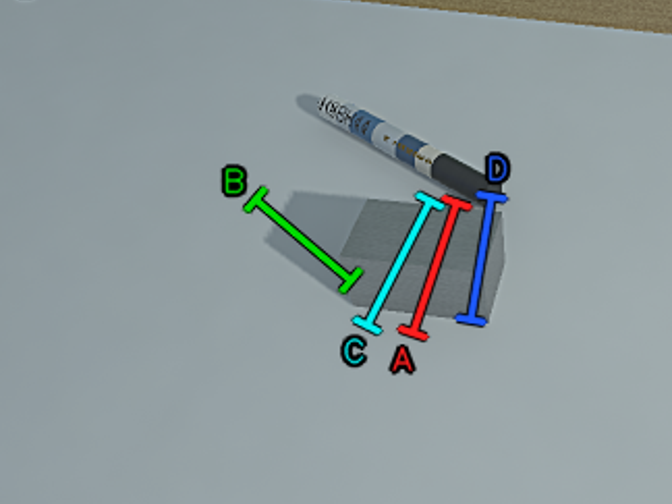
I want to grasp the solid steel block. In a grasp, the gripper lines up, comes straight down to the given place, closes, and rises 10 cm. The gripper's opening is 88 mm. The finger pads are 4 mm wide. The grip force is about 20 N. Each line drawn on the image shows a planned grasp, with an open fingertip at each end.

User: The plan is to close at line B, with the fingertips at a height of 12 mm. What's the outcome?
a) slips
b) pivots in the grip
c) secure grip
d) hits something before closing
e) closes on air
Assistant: d
